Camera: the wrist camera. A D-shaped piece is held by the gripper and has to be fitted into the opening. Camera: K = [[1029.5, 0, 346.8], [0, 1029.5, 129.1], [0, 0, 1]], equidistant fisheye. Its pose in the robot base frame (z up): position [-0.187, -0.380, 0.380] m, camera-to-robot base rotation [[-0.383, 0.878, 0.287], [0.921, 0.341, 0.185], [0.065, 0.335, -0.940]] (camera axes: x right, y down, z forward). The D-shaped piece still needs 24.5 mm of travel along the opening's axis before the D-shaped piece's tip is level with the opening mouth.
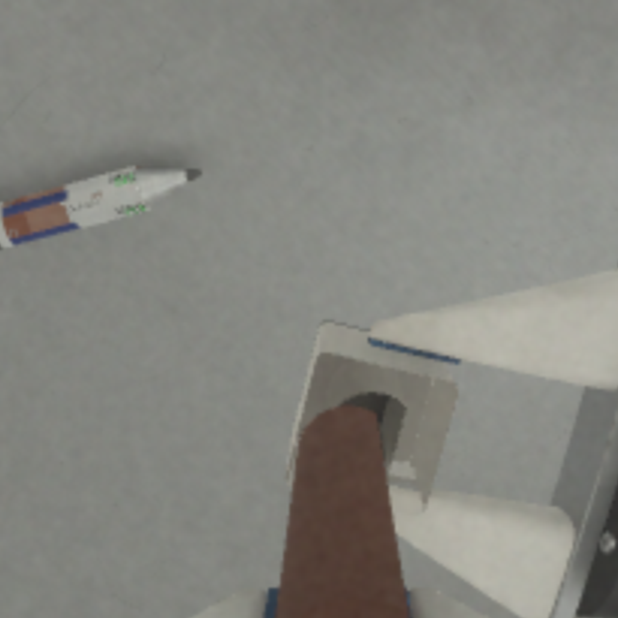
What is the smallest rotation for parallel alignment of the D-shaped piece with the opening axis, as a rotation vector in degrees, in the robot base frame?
[0, 0, 0]
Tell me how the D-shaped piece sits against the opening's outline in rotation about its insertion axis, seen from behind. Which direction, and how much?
Counterclockwise, 15 degrees
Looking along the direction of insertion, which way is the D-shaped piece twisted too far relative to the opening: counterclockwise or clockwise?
counterclockwise
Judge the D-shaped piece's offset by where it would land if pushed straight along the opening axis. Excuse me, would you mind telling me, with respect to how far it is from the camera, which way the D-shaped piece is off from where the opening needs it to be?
Too near the camera
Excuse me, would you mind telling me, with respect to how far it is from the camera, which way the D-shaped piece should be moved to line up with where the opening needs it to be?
Farther from the camera
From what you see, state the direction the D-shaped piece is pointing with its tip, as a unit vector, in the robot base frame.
[0.32, 0.18, -0.93]
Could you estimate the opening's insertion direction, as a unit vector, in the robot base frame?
[0.32, 0.18, -0.93]
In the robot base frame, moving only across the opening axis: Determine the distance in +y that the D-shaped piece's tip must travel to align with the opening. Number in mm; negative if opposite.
6
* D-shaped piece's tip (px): (347, 454)
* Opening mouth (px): (371, 436)
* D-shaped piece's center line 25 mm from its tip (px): (349, 496)
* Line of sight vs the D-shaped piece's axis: 16 degrees
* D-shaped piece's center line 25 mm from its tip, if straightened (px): (349, 496)
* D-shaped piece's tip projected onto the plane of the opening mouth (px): (346, 421)
